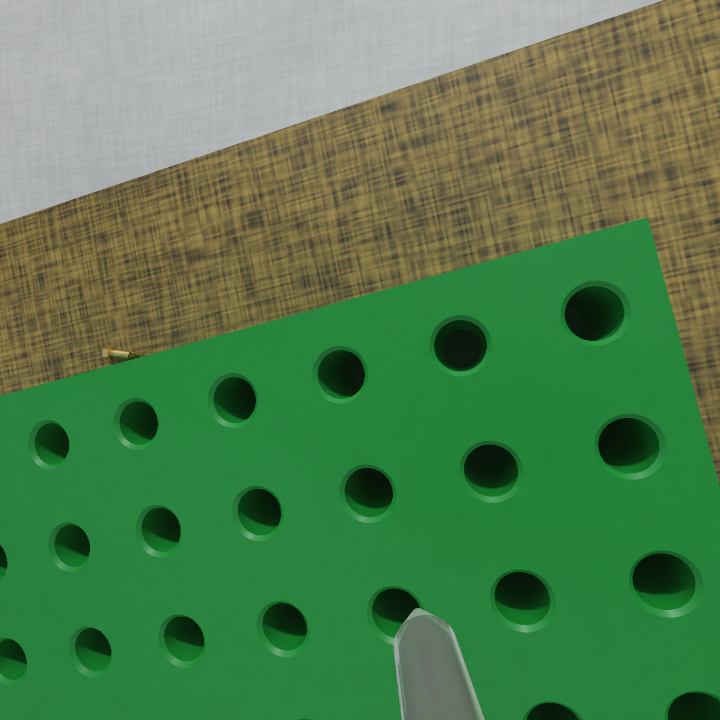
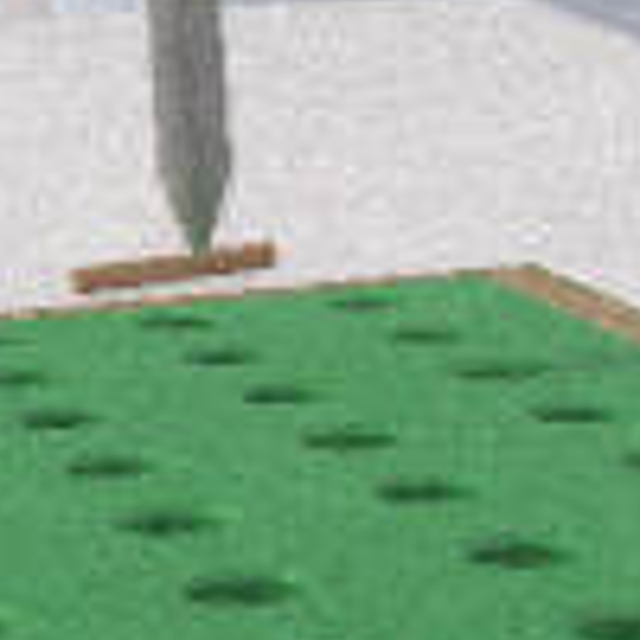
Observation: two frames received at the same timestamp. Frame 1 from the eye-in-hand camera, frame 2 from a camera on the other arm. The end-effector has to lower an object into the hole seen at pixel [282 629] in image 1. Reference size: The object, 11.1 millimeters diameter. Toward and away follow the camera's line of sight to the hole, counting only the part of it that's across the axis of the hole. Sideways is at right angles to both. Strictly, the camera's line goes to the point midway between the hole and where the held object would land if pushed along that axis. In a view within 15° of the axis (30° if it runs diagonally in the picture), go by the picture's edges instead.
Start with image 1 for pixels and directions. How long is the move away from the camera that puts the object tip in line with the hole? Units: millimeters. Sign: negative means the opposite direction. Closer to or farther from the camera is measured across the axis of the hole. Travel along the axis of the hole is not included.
30.2
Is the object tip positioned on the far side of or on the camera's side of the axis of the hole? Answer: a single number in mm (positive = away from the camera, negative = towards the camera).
-30.2
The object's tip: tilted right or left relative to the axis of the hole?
Left
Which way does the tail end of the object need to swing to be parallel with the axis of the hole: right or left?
Left
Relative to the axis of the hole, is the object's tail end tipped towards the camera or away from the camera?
Towards
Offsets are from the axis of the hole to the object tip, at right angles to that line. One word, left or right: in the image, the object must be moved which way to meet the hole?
left
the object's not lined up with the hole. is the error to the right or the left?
to the right
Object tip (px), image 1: x=418, y=615
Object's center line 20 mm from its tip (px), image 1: x=434, y=687
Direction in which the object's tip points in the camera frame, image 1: [0.00, 0.00, 1.00]
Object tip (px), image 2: x=199, y=254
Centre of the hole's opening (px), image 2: x=355, y=436
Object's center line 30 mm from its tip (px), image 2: x=185, y=24
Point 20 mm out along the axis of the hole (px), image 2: x=347, y=271
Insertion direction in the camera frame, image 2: [0.04, 0.98, 0.18]
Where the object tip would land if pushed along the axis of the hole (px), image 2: x=207, y=386
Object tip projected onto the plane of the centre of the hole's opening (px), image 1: x=425, y=574
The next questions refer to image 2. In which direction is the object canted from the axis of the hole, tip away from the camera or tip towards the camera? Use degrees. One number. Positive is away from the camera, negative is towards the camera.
-13
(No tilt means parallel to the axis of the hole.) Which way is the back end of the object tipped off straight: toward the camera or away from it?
The back end is tipped away from the camera.
